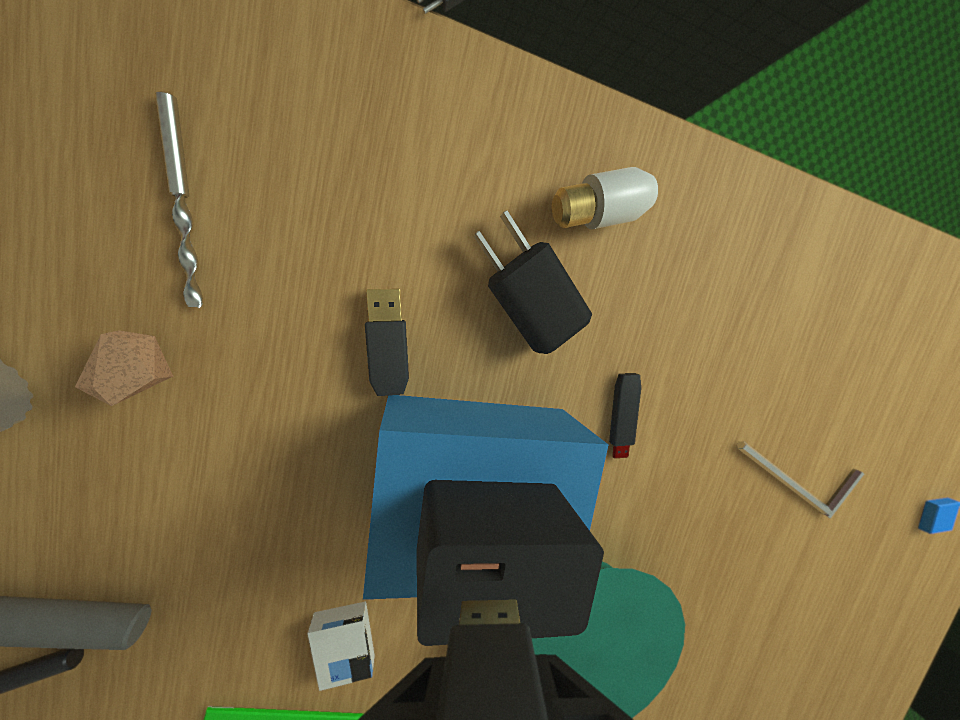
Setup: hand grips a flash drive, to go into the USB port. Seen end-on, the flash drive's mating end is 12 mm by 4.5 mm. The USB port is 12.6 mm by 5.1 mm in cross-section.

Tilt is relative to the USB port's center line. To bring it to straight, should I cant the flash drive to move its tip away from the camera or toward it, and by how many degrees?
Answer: Tip toward the camera, 20°

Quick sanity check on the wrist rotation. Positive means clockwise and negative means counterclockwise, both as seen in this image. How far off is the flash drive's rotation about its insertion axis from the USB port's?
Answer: -8°

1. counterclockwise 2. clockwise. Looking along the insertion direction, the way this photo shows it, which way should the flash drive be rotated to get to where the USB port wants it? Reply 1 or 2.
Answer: 2

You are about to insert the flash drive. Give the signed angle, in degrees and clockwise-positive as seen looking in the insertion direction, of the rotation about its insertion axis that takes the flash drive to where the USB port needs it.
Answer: +8°

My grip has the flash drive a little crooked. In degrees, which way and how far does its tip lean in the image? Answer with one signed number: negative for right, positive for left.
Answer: -7°
